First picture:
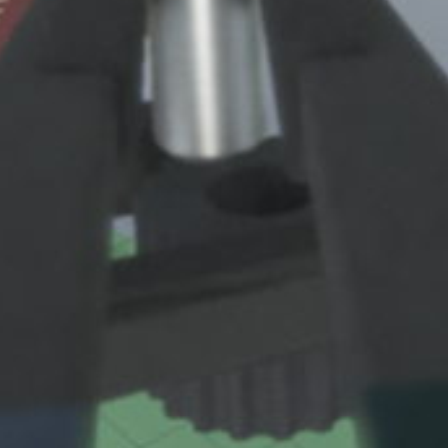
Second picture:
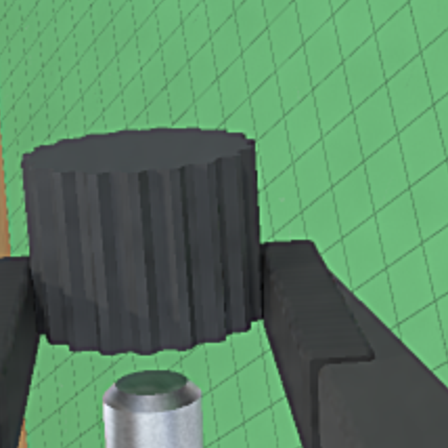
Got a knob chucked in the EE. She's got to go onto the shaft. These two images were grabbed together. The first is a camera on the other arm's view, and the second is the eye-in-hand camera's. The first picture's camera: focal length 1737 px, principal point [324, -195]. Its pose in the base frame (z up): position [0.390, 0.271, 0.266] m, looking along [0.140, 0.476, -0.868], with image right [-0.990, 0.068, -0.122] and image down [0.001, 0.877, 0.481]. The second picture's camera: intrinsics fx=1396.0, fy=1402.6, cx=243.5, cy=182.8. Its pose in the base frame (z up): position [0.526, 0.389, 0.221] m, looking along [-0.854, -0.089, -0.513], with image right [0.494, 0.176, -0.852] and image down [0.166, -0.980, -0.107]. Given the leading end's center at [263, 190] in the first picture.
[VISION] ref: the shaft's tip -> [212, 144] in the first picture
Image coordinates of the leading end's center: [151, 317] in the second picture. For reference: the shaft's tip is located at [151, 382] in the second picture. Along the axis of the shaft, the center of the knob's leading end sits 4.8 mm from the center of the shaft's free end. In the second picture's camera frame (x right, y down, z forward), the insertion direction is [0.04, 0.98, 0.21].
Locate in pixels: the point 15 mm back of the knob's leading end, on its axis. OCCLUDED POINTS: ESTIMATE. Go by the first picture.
[272, 359]

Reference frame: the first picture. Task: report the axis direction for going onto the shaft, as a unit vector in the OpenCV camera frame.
[-0.04, -0.97, -0.25]

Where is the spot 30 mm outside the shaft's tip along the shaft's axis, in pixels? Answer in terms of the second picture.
[132, 46]

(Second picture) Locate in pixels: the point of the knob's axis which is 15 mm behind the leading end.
[139, 156]

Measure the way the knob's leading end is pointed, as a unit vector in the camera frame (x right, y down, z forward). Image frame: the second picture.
[0.06, 0.98, 0.21]

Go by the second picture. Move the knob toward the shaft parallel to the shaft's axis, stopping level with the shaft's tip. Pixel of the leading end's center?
[154, 366]

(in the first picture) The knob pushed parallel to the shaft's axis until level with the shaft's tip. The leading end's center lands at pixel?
[260, 135]

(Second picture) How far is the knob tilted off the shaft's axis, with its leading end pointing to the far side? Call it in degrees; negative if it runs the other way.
0

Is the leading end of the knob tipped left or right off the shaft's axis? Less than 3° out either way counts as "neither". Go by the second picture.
neither

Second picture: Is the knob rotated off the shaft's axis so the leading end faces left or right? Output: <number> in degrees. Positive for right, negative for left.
1

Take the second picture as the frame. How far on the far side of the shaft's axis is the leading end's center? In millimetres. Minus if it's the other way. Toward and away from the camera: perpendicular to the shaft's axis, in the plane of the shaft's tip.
4.0

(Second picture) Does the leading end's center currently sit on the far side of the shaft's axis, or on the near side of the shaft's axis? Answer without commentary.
far side

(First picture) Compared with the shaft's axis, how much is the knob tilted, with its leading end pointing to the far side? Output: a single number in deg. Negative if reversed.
1
